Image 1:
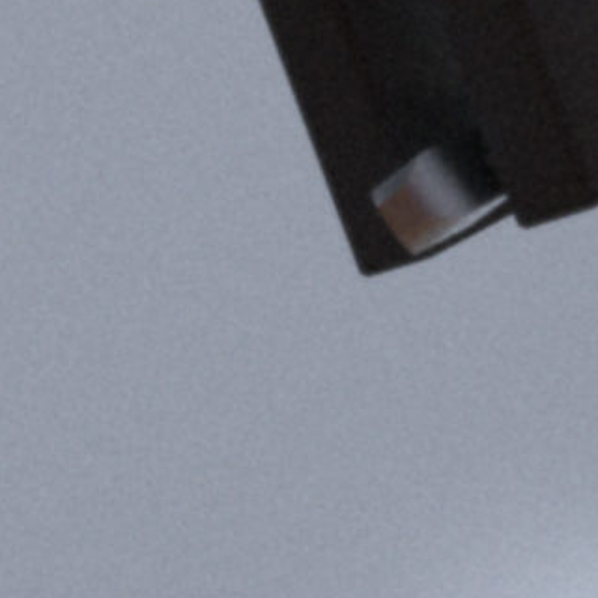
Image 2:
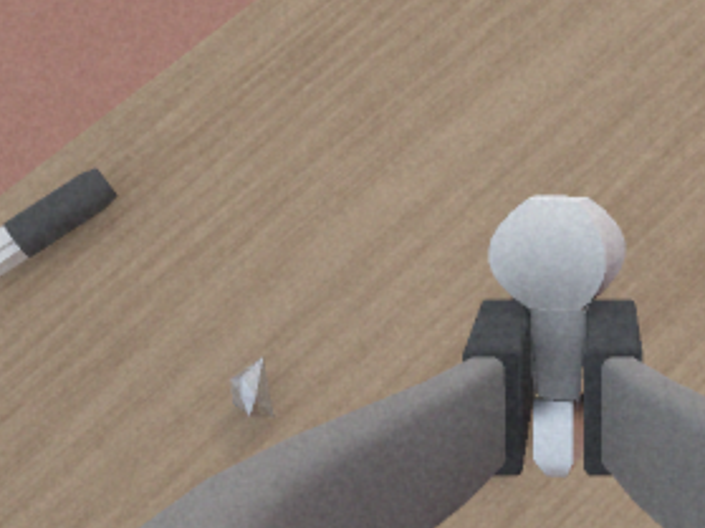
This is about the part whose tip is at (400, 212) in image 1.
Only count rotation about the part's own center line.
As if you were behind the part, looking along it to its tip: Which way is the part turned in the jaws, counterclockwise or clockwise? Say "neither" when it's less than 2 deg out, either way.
clockwise
